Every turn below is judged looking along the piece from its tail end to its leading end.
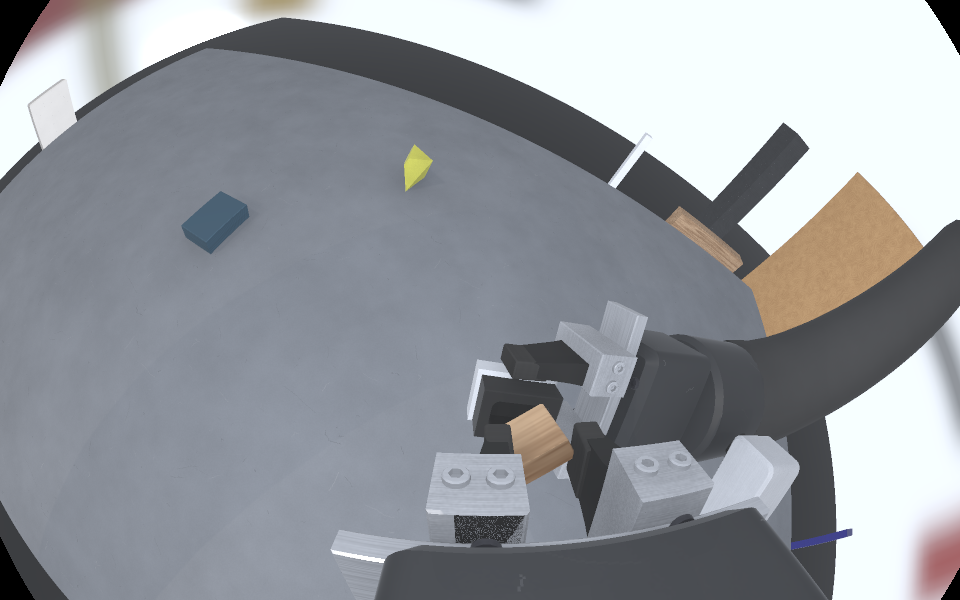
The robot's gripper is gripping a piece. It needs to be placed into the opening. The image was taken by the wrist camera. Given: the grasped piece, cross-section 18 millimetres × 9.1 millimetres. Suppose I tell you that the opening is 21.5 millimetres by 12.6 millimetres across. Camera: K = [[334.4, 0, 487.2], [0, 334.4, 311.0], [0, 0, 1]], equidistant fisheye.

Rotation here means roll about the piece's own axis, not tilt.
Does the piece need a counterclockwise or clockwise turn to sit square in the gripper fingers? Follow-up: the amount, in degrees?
27.7° clockwise
